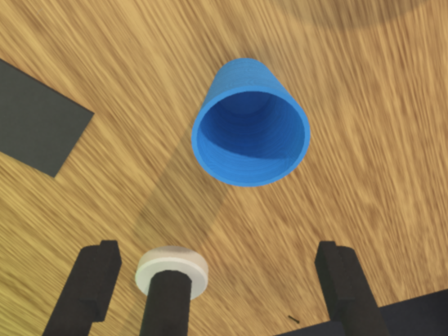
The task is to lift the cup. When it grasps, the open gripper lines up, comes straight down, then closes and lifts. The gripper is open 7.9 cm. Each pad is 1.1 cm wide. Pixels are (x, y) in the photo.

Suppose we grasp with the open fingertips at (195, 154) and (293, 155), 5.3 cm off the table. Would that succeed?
No.
